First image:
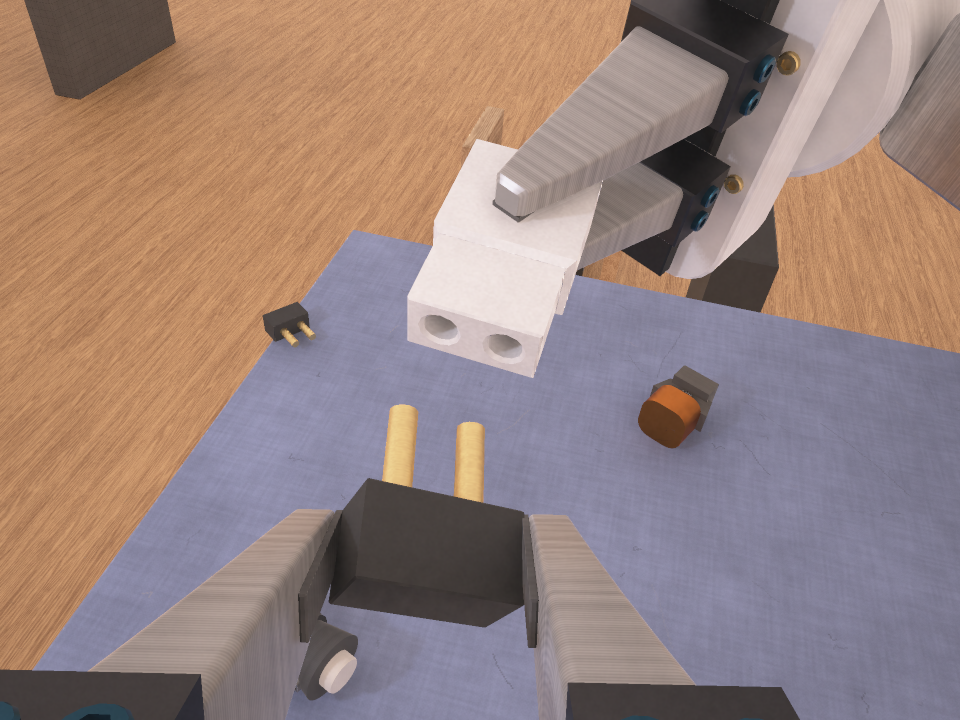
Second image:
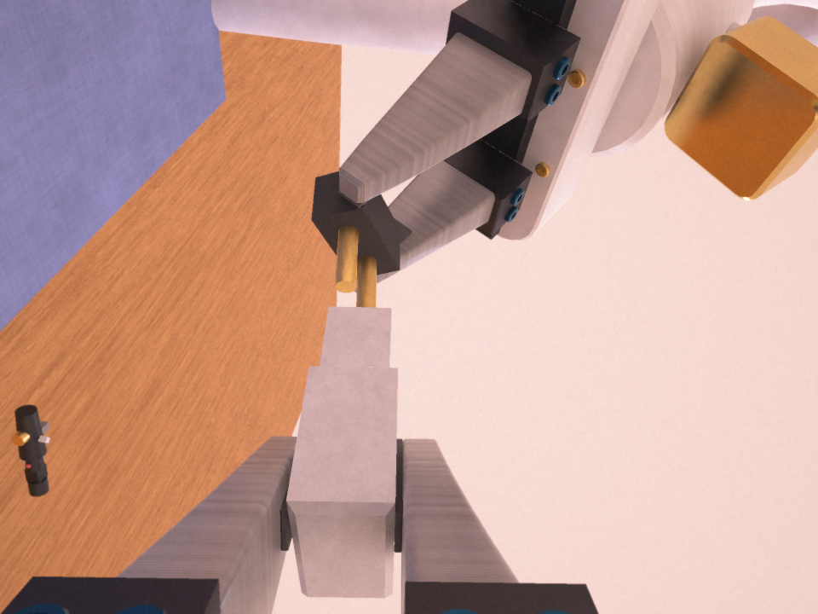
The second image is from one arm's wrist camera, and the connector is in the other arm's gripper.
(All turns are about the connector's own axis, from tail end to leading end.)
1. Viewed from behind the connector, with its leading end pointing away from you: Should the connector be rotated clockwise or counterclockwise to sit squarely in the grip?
counterclockwise

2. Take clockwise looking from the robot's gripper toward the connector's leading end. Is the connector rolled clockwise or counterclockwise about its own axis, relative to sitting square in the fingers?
clockwise

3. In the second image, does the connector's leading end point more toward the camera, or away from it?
toward

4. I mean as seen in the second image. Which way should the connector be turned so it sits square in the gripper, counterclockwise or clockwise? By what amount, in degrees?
clockwise, 25°
